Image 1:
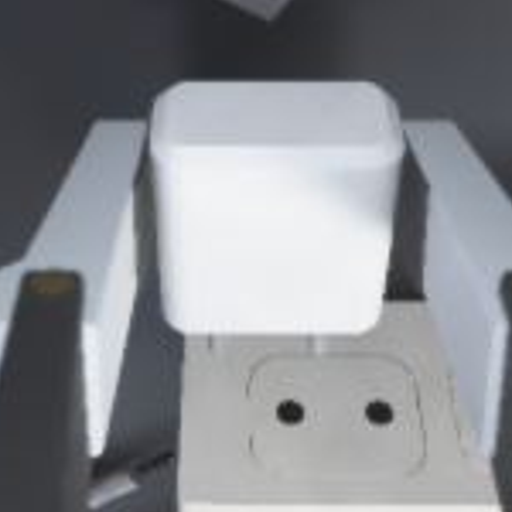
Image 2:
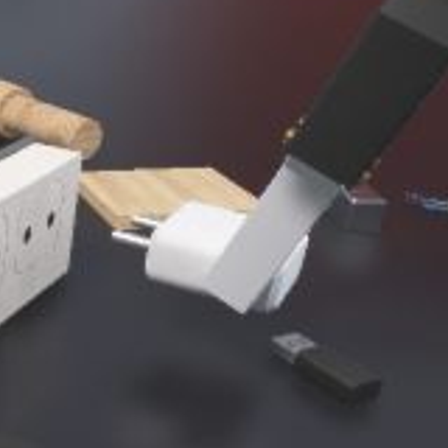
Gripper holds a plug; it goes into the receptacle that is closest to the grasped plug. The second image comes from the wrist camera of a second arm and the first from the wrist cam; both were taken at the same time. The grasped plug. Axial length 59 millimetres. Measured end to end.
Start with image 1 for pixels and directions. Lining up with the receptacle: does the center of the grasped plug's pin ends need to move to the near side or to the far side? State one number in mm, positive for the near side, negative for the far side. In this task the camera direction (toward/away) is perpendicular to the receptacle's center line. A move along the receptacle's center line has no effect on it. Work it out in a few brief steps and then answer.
Image 1: tip at [268, 347], receptacle at [334, 412]
Image 2: tip at [123, 226], receptacle at [39, 227]
Let g be the gap along the axis, d the offset away from image 1's camera, and s the offset to the right in image 1
s ≈ -14.4 mm
In image 1 it looks 9.8 mm out along the axis: 0.53 g + 0.84 d + 0.05 s = 9.8
In image 2 it looks 29.0 mm out along the axis: 0.93 g + 0.11 d - 0.36 s = 29.0
Solving: g = 26.1 mm, d = -3.9 mm
Answer: -3.9
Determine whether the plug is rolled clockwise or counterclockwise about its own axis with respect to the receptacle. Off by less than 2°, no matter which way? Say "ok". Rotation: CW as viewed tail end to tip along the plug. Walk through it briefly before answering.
Across its tip, its midline runs from [208, 347] to [328, 347]
Matched to the receptacle, that would run from [208, 347] to [328, 347]
So it's rolled about 0°
Answer: ok
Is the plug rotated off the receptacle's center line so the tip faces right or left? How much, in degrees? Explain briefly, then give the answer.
Tip at [268, 347]
50 mm back along its center line: [275, 155]
If it were straight, that would be at [277, 160]
The difference has a component of 2.9 px left
At about 6.26 px/mm, that's 2.9 / 6.26 = 0.5 mm
Its tail end leans asin(0.5 / 50) = 1° that way, so its tip points right
Answer: Right, 1°
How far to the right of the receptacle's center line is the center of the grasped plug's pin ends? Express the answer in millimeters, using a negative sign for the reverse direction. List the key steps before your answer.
Tip at [268, 347], receptacle at [334, 412]
Gap along the axis ≈ 26.2 mm
Pushed straight in, it lands at [265, 421]
Its miss has a component of 68.4 px left
Scale that way ≈ 4.75 px/mm
Offset = 68.4 / 4.75 = 14.4 mm
Answer: -14.4
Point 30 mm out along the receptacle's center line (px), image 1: [346, 326]
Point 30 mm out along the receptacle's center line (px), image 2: [116, 247]
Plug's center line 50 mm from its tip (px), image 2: [264, 264]
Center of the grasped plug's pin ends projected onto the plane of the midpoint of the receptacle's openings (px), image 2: [57, 210]
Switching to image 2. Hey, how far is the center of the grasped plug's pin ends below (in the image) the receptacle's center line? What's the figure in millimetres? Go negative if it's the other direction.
-7.8
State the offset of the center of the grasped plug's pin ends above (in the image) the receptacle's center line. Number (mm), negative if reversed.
7.8
